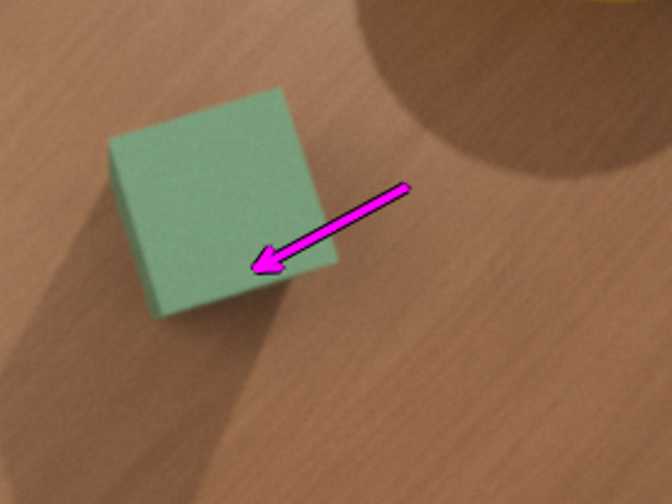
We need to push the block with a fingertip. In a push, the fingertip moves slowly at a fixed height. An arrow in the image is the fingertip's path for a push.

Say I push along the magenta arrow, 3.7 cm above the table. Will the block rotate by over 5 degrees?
Yes
